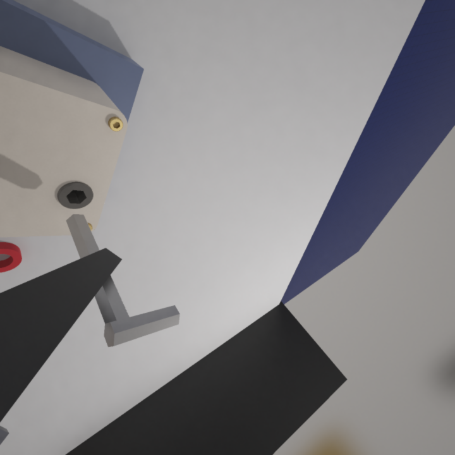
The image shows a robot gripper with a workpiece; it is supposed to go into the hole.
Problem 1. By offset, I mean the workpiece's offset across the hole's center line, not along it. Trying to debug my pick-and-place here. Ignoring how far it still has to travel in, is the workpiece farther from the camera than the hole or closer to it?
Farther

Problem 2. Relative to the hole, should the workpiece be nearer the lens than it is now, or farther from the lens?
Nearer

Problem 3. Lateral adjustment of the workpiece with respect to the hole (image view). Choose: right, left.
Right

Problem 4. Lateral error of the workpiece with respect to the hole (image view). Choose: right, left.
Left

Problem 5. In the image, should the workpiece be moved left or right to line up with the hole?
Right
